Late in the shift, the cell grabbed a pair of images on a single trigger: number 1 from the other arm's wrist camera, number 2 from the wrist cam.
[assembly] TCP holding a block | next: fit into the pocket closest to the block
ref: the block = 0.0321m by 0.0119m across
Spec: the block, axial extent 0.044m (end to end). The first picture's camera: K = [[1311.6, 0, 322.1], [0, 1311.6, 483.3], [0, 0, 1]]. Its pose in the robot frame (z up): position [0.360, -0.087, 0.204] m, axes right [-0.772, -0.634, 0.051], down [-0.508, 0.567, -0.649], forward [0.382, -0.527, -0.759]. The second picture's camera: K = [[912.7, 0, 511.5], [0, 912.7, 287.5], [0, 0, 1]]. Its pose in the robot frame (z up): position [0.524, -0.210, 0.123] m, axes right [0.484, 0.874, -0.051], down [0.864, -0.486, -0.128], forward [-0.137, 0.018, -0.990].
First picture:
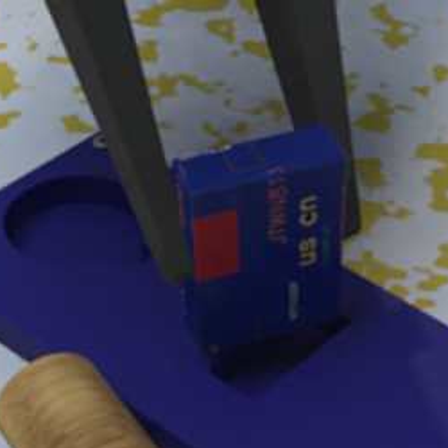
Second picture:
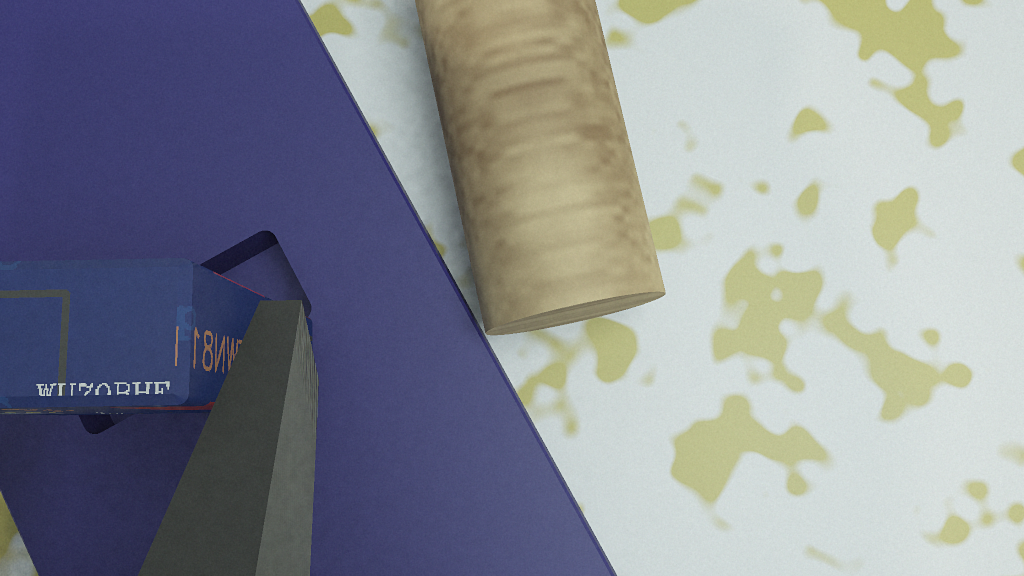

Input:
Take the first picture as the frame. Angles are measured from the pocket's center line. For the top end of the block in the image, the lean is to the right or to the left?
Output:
left

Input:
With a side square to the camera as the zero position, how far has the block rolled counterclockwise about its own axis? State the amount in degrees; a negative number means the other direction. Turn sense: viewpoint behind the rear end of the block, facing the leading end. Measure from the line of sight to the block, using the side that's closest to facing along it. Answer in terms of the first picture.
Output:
20

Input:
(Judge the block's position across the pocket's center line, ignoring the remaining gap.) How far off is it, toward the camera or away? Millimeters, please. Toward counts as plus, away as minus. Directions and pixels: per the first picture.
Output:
-3 mm

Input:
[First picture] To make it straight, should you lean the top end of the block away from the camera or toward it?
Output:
away

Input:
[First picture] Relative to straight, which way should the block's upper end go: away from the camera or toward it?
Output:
Its upper end should go away from the camera.

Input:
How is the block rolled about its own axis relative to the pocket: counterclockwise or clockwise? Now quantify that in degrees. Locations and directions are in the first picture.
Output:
28° clockwise
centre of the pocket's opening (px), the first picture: (281, 345)
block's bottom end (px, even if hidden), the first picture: (262, 321)
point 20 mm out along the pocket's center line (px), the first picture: (284, 274)
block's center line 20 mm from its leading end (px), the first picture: (261, 250)
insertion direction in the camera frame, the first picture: [-0.05, 0.65, 0.76]
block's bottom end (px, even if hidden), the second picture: (187, 366)
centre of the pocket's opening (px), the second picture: (180, 331)
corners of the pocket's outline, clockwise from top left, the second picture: (46, 348), (270, 225), (315, 313), (89, 438)
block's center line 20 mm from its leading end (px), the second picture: (118, 354)
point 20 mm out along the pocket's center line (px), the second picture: (106, 316)
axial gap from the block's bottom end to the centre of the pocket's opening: 4 mm
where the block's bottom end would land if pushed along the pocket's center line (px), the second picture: (199, 367)
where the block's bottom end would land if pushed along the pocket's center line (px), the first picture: (262, 333)

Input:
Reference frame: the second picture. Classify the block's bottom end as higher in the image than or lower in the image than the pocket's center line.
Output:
lower

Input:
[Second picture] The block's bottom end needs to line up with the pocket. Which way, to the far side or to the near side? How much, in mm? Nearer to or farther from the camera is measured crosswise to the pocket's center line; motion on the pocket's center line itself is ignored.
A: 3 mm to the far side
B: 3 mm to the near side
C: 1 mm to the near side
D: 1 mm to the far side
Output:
A

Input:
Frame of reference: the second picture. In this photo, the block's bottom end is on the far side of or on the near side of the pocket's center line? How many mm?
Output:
3 mm to the near side
